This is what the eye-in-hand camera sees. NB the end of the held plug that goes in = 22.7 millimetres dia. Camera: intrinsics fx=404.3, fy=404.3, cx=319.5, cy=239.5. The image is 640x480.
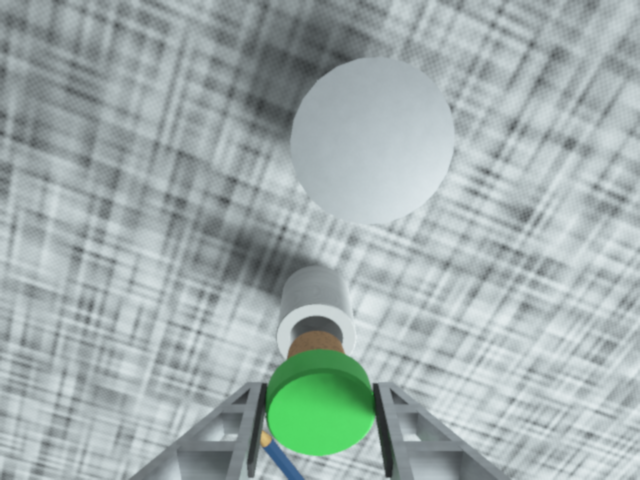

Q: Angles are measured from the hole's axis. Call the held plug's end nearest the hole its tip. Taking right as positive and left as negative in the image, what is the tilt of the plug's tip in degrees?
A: -3°
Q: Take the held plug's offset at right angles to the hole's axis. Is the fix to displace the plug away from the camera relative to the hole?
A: Yes
